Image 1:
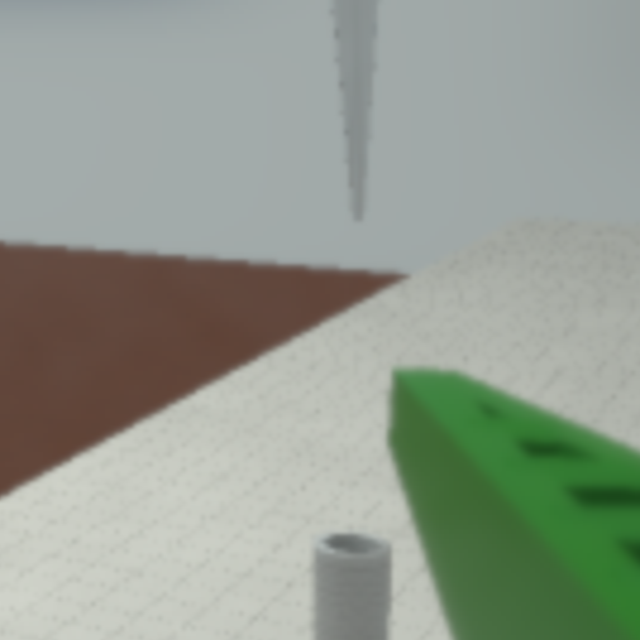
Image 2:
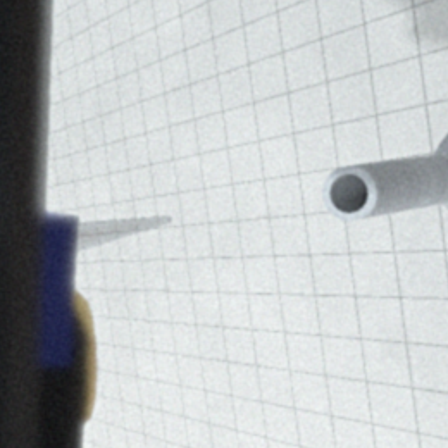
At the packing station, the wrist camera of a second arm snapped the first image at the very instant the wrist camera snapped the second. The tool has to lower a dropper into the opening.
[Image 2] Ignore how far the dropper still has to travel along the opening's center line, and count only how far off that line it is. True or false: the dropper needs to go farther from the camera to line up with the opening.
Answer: False

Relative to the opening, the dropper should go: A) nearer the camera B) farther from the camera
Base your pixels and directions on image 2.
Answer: A
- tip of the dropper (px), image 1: (358, 221)
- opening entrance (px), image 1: (351, 543)
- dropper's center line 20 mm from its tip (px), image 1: (356, 104)
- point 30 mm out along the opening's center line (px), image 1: (351, 372)
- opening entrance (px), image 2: (348, 193)
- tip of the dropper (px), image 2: (169, 219)
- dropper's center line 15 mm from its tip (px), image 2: (110, 230)
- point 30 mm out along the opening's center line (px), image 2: (263, 206)
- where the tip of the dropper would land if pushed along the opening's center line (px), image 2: (339, 192)
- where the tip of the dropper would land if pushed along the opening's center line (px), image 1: (357, 540)
